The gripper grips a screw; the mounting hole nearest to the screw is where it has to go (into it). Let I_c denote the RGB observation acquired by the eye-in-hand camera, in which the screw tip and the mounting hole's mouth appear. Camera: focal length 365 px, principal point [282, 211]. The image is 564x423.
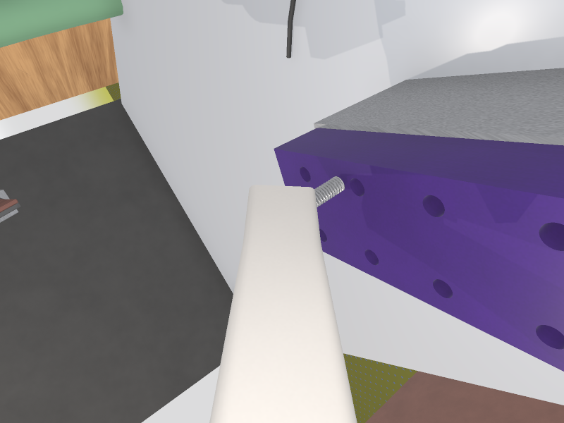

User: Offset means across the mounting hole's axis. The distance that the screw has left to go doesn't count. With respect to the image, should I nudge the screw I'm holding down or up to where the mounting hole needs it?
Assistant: down
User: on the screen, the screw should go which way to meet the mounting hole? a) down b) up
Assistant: a
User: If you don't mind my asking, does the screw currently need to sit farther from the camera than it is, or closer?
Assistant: closer
